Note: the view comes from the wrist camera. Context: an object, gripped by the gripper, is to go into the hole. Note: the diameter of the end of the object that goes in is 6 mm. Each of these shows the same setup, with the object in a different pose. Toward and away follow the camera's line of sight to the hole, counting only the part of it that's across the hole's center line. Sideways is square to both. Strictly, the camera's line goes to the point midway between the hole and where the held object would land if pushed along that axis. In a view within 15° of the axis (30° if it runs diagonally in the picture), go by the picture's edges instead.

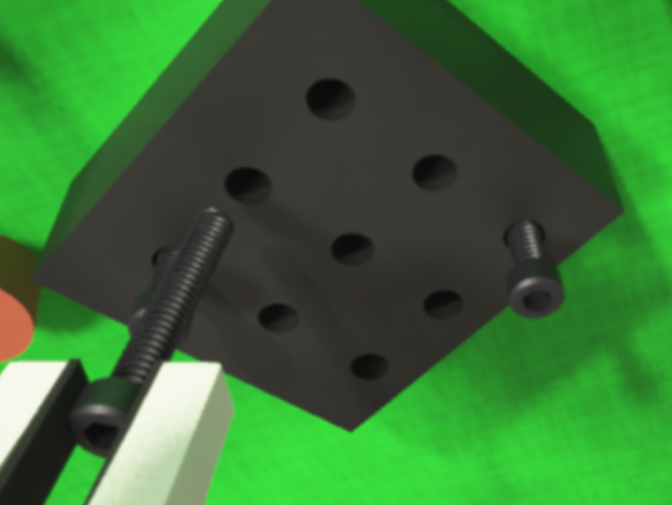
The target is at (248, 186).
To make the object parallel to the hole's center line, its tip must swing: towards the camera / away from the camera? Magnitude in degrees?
0°
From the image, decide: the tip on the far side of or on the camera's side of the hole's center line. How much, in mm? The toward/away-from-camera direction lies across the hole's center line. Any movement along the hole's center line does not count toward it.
Far side, 2 mm
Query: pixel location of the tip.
(215, 222)
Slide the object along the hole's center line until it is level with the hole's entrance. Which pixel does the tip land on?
(222, 189)
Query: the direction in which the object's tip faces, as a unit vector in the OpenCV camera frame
[0.04, -0.60, 0.80]
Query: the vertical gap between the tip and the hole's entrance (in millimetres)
9 mm

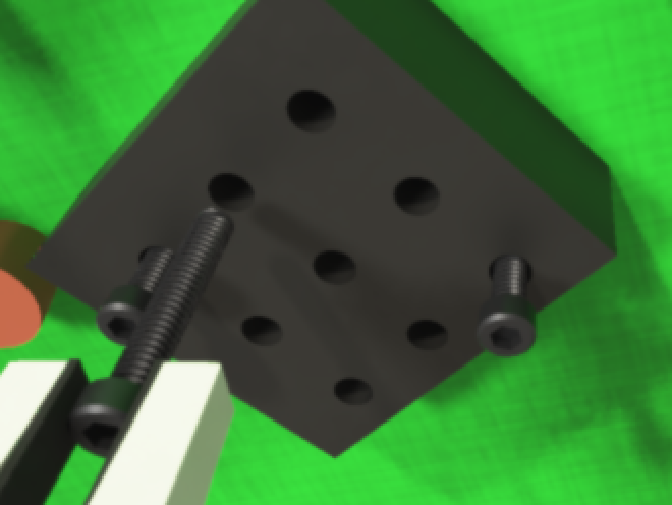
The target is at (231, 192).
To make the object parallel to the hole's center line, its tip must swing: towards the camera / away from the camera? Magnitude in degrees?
0°
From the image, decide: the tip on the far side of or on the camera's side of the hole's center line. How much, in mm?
0 mm
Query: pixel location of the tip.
(215, 222)
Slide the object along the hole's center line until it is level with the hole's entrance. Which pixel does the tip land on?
(231, 192)
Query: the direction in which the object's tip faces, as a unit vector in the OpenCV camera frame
[0.04, -0.60, 0.80]
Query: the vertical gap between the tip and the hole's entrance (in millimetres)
8 mm

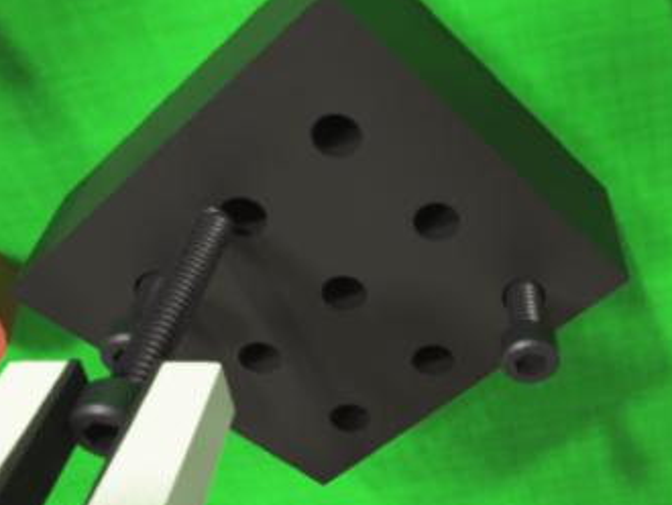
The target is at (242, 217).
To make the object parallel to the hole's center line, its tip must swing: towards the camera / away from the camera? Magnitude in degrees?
Away, 2°
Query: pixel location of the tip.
(215, 222)
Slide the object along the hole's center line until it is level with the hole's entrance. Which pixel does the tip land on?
(217, 217)
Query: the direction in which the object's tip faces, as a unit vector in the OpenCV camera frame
[0.04, -0.60, 0.80]
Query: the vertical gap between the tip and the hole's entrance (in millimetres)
1 mm

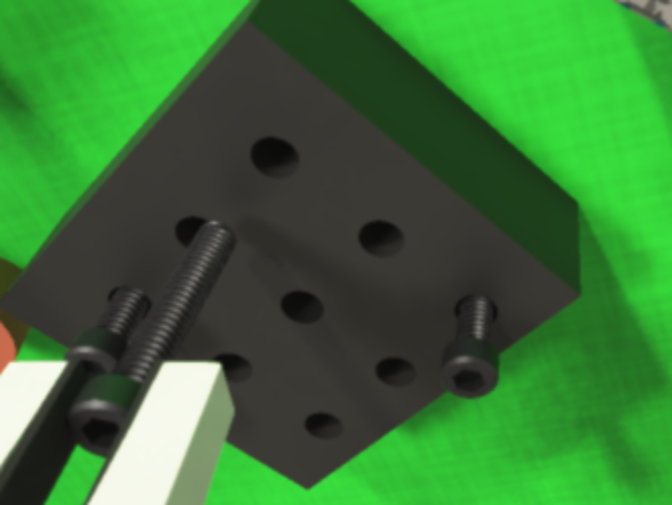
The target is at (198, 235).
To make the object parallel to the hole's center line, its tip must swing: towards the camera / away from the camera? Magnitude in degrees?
Towards, 3°
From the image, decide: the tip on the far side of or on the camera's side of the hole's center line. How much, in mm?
Camera's side, 6 mm
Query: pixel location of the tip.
(218, 236)
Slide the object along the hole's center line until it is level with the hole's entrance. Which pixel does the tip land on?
(228, 216)
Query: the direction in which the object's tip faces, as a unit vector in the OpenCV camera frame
[0.04, -0.54, 0.84]
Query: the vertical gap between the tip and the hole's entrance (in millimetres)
6 mm

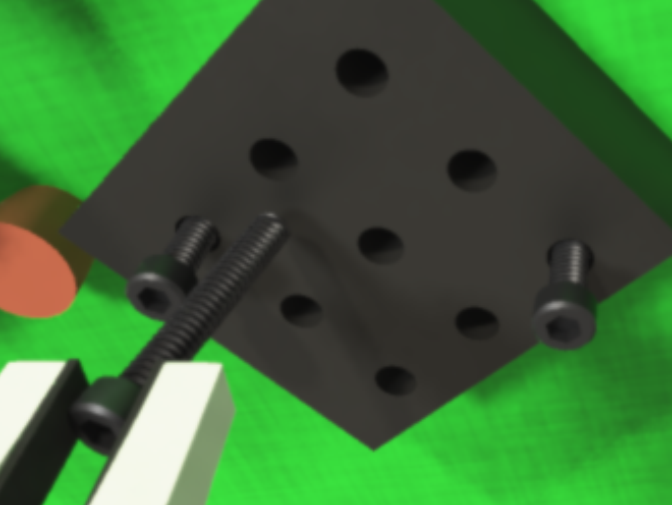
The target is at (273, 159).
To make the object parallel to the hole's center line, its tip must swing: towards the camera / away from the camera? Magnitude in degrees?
Away, 5°
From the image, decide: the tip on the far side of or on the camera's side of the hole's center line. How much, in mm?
Far side, 8 mm
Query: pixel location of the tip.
(273, 227)
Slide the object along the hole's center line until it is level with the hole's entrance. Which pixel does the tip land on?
(281, 212)
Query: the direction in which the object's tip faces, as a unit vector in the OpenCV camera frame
[0.26, -0.58, 0.77]
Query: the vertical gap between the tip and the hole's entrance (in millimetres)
4 mm

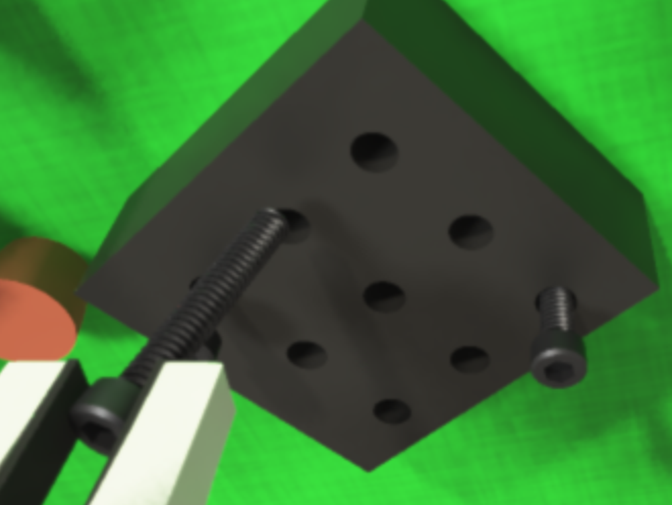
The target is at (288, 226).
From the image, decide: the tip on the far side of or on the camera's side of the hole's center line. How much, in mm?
Camera's side, 7 mm
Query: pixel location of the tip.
(272, 222)
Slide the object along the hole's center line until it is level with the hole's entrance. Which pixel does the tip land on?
(283, 191)
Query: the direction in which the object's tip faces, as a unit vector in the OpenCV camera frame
[0.26, -0.60, 0.76]
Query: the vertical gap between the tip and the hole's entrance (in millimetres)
8 mm

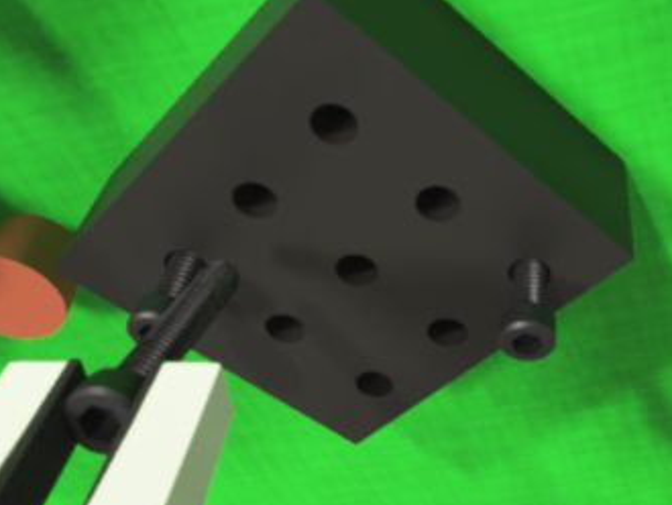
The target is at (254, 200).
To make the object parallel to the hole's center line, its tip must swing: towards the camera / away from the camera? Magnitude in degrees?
Towards, 17°
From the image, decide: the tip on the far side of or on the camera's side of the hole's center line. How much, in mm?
Far side, 7 mm
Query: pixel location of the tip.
(222, 276)
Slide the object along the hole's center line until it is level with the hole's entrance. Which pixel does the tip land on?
(241, 230)
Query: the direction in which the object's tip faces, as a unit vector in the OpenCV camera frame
[0.03, -0.36, 0.93]
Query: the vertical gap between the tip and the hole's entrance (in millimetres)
12 mm

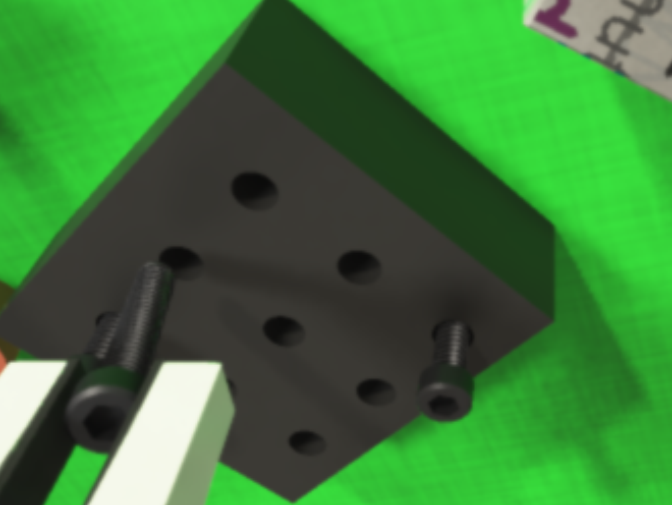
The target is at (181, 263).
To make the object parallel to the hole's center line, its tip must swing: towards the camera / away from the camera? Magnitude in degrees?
Towards, 22°
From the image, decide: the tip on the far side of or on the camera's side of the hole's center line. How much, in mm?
Camera's side, 3 mm
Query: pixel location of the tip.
(156, 278)
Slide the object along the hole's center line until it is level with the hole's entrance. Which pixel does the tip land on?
(174, 244)
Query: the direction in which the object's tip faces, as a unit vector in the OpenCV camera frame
[-0.22, -0.35, 0.91]
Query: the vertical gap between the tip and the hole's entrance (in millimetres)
9 mm
